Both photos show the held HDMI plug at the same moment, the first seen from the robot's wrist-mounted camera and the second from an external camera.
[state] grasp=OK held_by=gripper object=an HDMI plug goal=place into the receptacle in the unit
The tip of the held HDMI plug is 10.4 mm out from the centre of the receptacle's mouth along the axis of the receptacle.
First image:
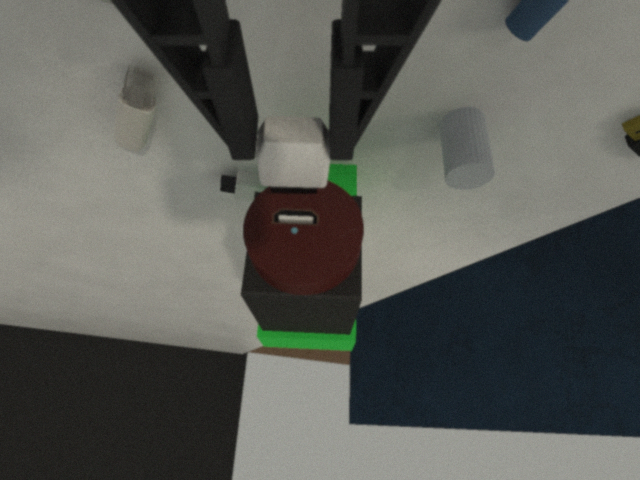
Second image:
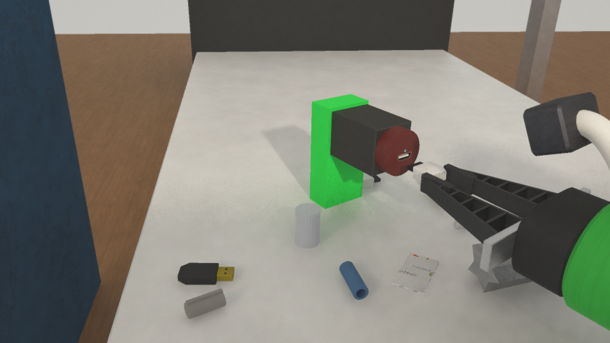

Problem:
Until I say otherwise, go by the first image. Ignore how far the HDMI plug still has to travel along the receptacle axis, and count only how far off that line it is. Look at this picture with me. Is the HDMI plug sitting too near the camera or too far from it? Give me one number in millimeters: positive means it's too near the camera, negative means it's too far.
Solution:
-5 mm

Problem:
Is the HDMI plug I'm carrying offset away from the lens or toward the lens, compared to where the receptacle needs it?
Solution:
It's offset away from the lens.

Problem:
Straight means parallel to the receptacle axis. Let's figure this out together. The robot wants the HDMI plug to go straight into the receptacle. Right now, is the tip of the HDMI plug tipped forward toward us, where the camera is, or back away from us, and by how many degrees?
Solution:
Back away from us, 4 degrees.

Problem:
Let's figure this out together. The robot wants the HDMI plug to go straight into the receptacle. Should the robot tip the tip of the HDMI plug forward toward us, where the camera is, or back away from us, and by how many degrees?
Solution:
Forward toward us, 4 degrees.

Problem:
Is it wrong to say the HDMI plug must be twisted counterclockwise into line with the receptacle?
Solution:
Yes

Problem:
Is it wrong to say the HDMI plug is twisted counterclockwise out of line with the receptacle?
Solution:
No
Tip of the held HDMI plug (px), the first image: (294, 187)
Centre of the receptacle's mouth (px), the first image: (295, 216)
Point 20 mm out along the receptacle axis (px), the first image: (291, 182)
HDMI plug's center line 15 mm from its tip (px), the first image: (293, 160)
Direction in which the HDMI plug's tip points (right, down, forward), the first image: [-0.06, 0.37, 0.93]
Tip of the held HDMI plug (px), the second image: (413, 166)
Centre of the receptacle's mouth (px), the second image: (404, 156)
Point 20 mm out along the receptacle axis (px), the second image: (422, 165)
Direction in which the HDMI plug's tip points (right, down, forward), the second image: [-0.53, -0.31, 0.79]
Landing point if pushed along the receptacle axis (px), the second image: (404, 161)
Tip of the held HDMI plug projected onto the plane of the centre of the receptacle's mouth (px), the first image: (296, 204)

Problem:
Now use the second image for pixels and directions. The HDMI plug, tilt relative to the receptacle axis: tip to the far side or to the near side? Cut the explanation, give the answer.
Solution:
Far side
